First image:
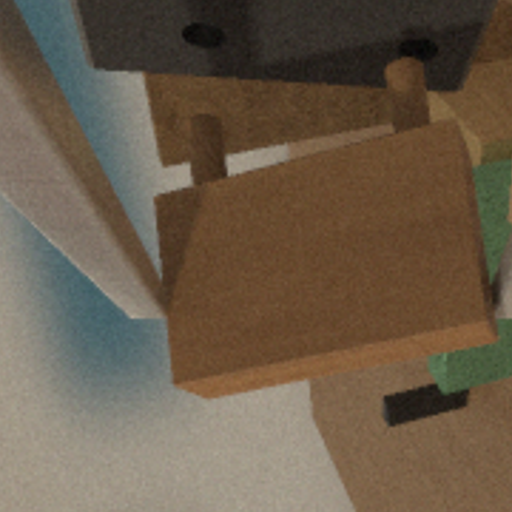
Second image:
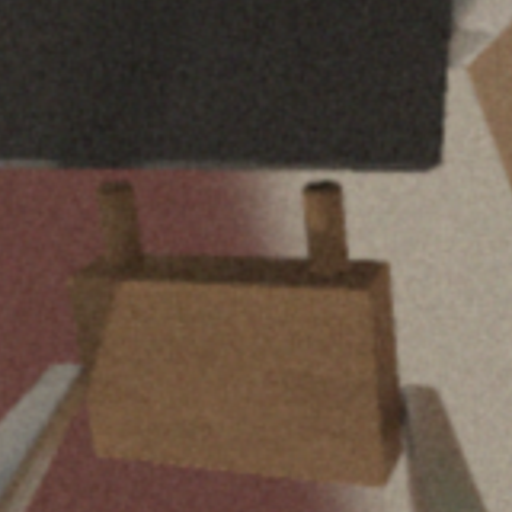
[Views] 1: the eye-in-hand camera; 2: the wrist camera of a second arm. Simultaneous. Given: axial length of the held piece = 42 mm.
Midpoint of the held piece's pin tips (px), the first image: (300, 93)
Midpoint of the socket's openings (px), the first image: (312, 43)
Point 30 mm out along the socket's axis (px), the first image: (311, 231)
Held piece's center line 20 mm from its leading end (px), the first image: (316, 218)
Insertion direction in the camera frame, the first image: [-0.01, -0.98, 0.18]
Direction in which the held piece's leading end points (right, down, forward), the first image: [-0.13, -0.98, 0.16]
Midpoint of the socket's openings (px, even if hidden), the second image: (225, 136)
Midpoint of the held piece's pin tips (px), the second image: (213, 184)
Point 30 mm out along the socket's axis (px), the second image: (222, 339)
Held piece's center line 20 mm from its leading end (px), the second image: (229, 315)
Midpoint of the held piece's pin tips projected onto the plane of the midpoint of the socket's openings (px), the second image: (213, 133)
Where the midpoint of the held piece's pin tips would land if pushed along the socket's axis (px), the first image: (300, 50)
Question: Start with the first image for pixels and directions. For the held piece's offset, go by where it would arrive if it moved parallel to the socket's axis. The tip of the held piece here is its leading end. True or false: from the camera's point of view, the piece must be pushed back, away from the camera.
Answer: False
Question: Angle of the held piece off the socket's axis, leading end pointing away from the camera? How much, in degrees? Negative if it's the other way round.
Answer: -1
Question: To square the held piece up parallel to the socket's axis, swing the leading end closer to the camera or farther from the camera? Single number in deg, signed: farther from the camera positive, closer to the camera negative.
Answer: 1
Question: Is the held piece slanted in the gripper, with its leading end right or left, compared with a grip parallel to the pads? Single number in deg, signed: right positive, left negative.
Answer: -7
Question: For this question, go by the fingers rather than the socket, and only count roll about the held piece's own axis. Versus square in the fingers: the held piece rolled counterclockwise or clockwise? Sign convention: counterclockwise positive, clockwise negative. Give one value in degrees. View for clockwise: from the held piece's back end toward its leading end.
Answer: 17
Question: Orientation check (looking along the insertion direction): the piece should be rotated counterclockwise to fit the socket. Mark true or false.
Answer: False
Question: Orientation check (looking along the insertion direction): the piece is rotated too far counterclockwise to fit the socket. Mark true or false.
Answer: True
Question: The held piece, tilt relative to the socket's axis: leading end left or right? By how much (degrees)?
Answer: 7° left
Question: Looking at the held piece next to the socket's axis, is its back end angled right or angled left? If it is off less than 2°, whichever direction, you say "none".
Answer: Right
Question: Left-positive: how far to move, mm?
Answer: -1.7 mm
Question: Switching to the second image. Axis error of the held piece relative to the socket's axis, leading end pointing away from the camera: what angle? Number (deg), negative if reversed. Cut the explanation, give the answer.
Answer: 0
